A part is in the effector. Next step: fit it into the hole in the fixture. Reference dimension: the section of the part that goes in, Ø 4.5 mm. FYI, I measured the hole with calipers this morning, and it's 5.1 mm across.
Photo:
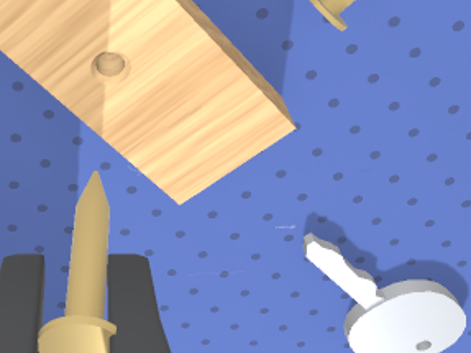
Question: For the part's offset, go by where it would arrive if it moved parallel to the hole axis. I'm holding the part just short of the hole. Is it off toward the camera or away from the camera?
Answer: It's off toward the camera.
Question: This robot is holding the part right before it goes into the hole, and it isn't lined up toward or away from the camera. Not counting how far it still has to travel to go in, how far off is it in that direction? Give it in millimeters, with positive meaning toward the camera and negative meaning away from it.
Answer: +3 mm
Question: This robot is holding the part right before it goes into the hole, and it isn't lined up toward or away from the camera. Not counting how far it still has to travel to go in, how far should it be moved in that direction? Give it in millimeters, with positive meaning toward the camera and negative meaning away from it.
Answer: -3 mm
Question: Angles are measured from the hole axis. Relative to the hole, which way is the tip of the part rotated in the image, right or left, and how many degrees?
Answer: Right, 6.0 degrees
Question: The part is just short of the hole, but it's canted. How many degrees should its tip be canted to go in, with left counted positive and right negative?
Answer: +6.0°
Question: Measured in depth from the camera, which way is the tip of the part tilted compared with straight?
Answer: Toward the camera
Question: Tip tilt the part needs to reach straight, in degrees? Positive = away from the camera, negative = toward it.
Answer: +4.5°
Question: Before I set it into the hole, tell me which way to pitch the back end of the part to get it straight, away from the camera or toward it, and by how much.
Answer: Toward the camera by 4.5°
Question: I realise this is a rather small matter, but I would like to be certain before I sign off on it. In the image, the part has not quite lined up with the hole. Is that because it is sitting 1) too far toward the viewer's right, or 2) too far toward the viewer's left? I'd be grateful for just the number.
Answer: 2
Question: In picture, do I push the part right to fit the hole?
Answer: Yes
